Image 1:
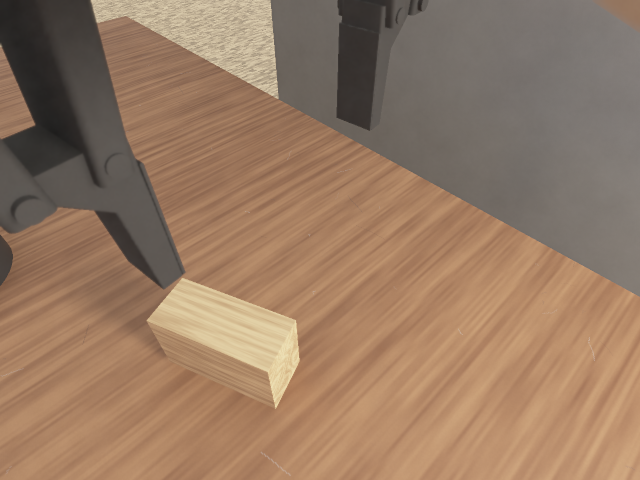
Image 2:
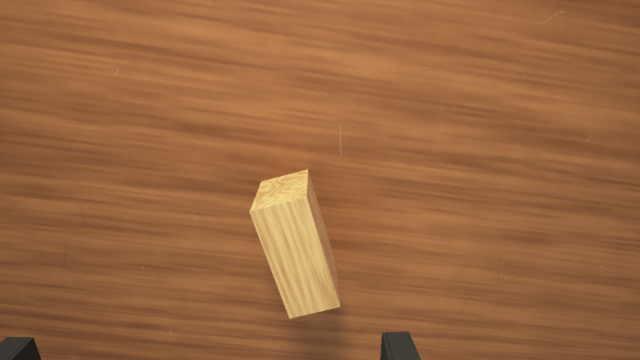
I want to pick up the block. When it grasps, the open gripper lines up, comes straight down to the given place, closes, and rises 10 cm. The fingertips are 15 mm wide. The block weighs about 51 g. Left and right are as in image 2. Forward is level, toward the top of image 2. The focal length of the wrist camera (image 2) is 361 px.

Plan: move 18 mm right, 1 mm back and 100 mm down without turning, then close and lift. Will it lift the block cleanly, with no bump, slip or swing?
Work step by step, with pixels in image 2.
Open fingertips: [217, 201] and [381, 200]
Their height above the table: 35 mm
Way in: clear.
The fingers overlap it by 8 mm from their tips.
Width at the pads: 30 mm
Once gripped, the pads press on it head-on.
Weight: about 51 g
Center of mass: [299, 241], 31 mm horizontally from the middle of where it's gripped
The pads can hold that.
Answer: Yes.

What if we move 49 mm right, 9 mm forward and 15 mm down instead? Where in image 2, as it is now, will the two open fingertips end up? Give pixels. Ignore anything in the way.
[249, 290] and [547, 286]

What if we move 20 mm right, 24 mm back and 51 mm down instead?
[197, 302] and [404, 299]

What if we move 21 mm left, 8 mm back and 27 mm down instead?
[43, 313] and [302, 309]

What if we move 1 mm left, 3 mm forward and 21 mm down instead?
[84, 297] and [364, 294]
